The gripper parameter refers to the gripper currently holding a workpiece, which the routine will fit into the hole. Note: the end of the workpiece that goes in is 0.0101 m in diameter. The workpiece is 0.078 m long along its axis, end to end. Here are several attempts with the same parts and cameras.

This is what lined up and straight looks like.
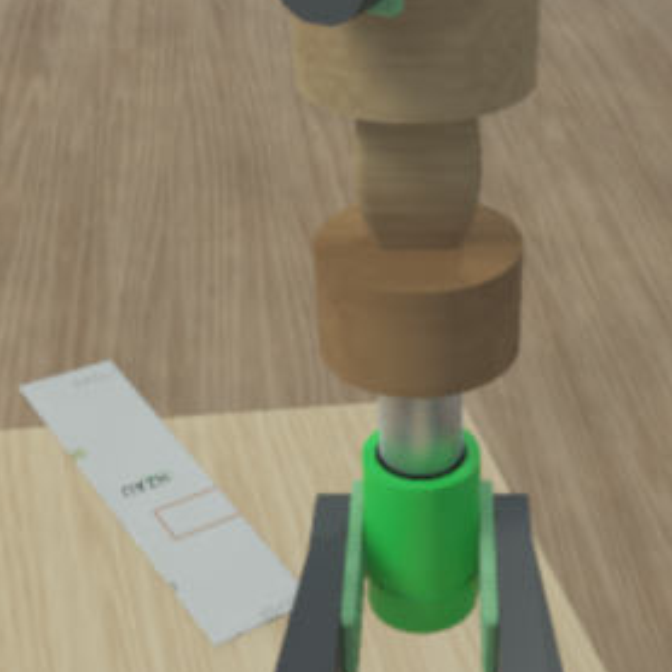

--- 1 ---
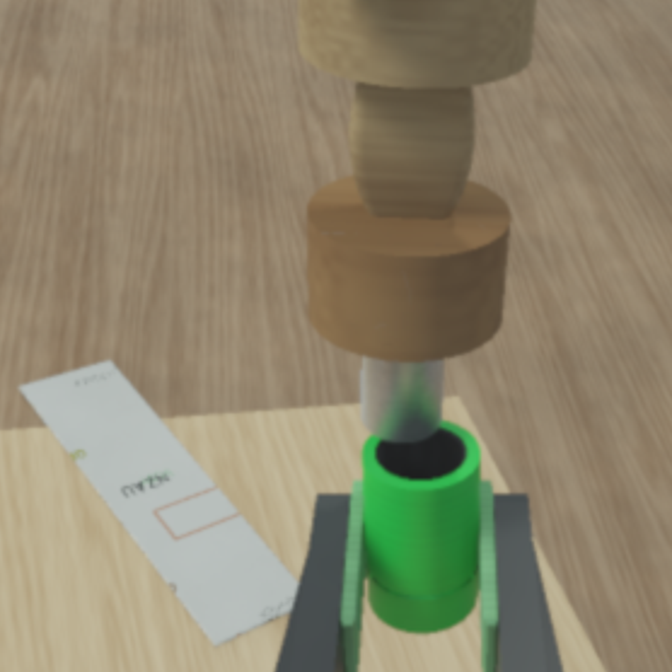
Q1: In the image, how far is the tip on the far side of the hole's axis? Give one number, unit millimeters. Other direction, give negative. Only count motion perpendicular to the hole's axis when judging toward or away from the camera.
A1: +5.1
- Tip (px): (401, 420)
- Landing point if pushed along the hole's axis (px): (401, 427)

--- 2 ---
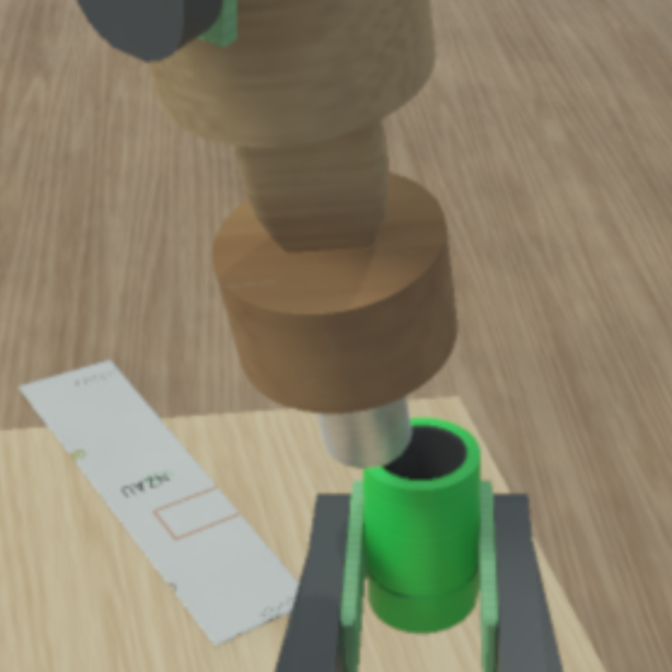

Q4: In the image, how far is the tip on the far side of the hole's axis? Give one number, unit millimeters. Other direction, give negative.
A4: -7.5
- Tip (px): (368, 436)
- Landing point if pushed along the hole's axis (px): (370, 492)

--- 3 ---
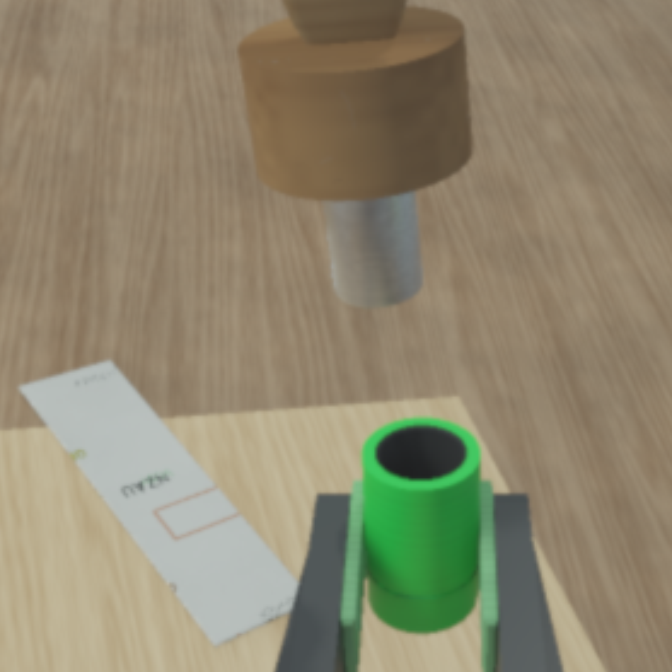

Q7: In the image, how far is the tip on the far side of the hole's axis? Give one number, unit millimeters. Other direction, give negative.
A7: +0.7
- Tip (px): (379, 287)
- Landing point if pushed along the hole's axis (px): (384, 449)

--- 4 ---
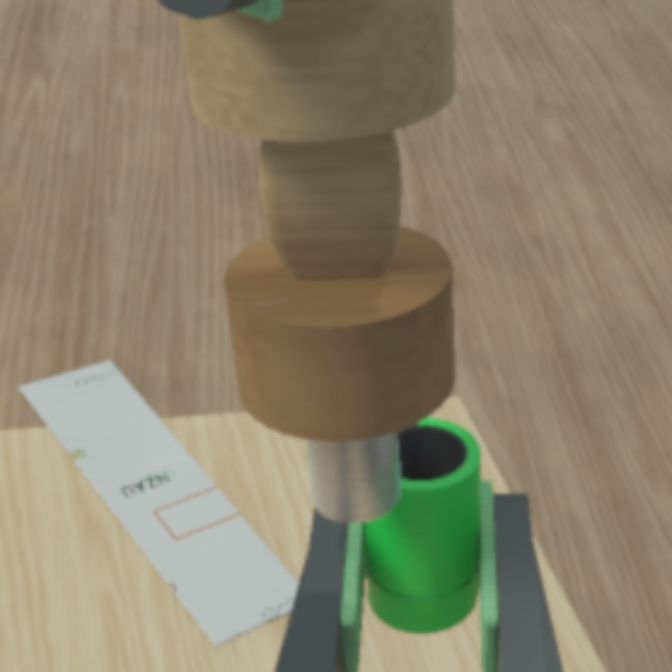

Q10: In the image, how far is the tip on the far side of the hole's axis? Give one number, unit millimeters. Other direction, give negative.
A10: -11.2
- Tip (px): (356, 496)
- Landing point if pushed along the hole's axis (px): (357, 513)

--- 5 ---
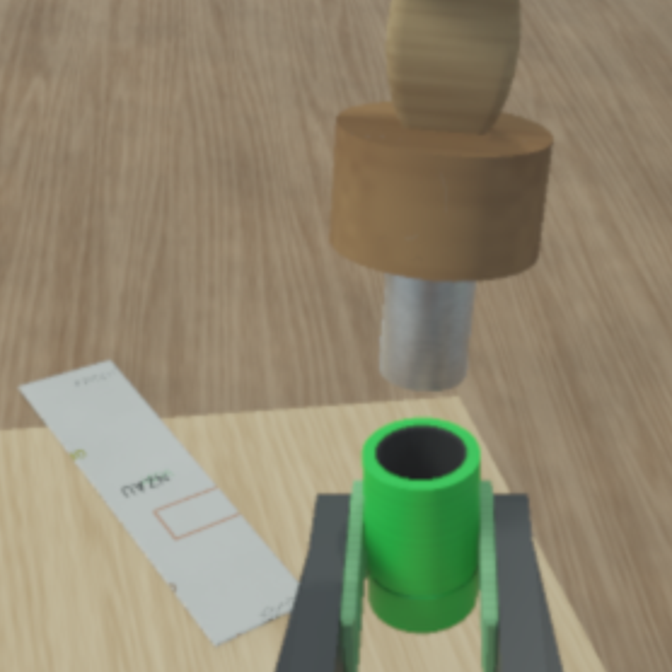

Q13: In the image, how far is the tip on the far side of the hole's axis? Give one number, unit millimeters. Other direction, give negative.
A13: -2.6
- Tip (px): (422, 373)
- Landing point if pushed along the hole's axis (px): (423, 464)

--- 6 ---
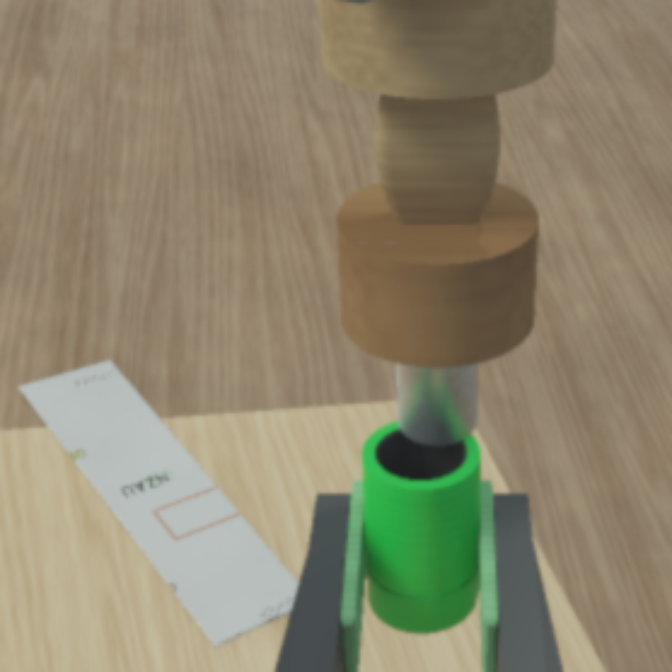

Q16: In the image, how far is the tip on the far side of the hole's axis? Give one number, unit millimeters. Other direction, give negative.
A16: +5.8
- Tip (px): (437, 422)
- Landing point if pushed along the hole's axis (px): (437, 424)

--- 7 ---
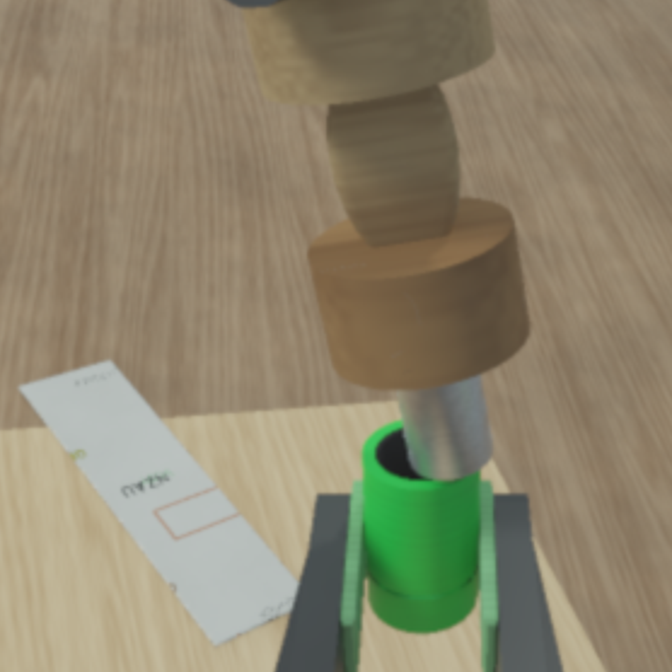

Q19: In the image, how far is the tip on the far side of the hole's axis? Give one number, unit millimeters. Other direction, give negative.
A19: -2.6
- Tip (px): (452, 457)
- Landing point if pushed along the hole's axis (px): (452, 465)
